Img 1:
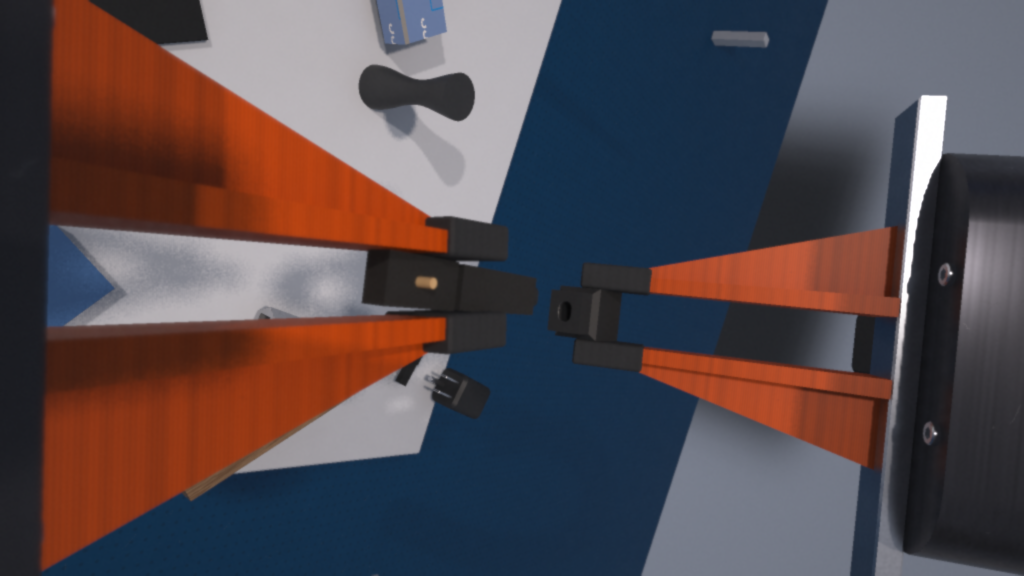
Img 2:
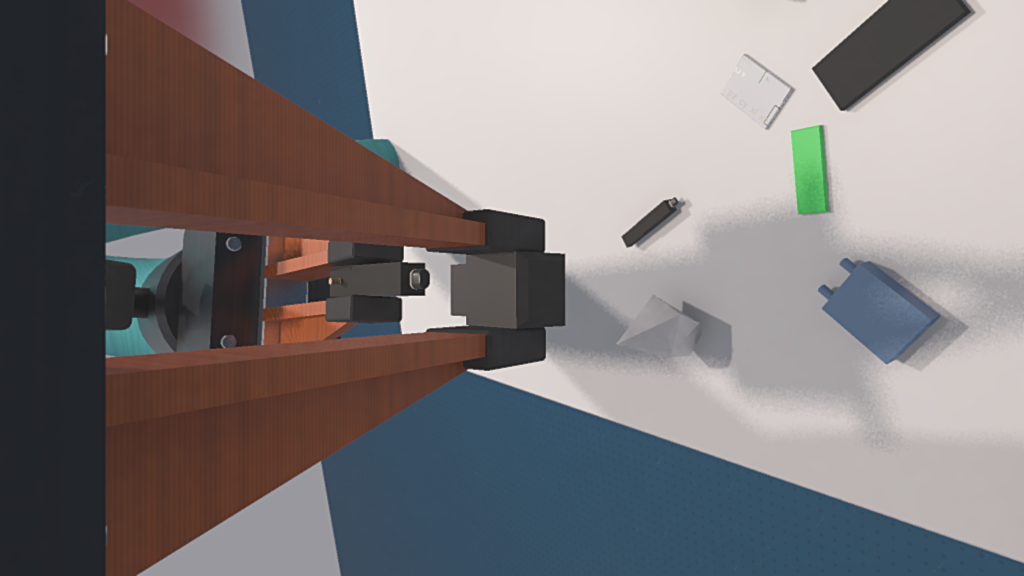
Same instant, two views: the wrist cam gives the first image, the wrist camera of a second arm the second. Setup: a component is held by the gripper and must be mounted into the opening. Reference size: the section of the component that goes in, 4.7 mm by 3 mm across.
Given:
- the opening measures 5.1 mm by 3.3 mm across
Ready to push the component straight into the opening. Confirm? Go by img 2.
Not yet. Move the component 2.6 mm down in the image. Then guide it straight in.
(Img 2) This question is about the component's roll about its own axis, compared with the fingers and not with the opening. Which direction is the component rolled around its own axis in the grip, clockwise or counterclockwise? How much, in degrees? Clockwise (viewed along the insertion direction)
4 deg clockwise
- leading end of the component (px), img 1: (532, 296)
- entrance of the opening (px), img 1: (564, 311)
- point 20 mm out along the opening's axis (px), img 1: (526, 307)
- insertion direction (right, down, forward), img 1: [0.50, 0.07, 0.86]
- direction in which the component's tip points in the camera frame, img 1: [0.50, 0.07, 0.86]
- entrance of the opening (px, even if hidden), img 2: (467, 290)
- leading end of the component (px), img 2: (424, 278)
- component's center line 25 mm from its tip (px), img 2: (376, 280)
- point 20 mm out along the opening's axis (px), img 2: (419, 290)
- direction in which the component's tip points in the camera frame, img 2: [0.62, -0.01, -0.78]
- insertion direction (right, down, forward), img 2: [0.62, -0.01, -0.78]
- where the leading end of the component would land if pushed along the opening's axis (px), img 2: (467, 277)
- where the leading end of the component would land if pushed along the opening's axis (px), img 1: (566, 301)
